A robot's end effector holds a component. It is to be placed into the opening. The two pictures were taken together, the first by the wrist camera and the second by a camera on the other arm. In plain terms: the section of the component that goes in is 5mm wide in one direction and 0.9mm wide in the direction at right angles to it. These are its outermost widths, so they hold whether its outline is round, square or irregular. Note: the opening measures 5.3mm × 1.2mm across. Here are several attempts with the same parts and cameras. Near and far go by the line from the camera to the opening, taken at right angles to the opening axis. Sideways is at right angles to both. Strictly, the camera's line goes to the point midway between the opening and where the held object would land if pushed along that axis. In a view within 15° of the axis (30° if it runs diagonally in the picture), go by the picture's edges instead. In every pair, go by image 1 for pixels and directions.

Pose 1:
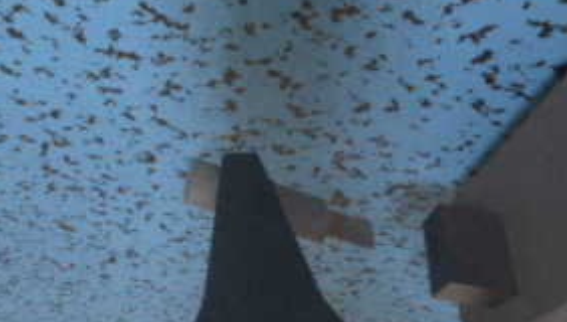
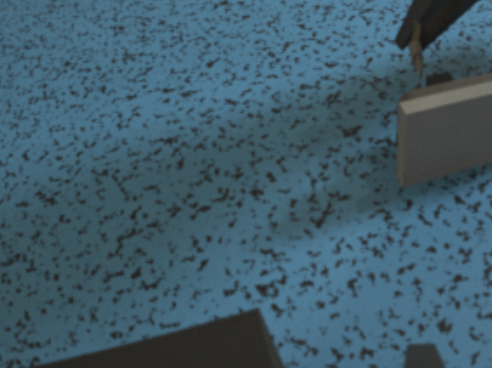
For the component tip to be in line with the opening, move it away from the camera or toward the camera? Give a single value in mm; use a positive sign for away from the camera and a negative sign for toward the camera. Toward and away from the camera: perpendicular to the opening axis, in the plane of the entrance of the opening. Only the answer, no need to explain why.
-1.7

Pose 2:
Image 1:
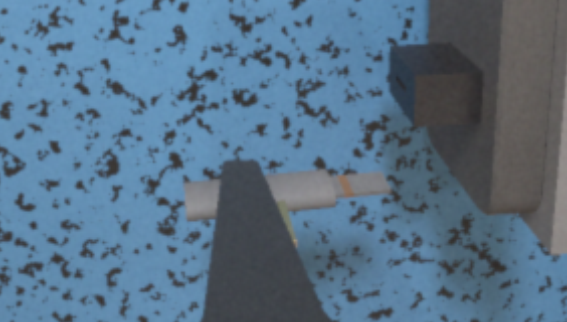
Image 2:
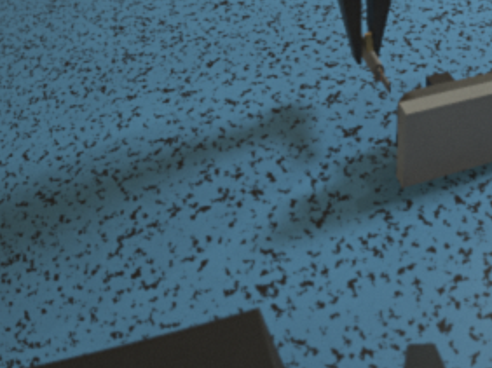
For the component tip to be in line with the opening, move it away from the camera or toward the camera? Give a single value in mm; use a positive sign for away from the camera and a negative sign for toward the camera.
-7.4
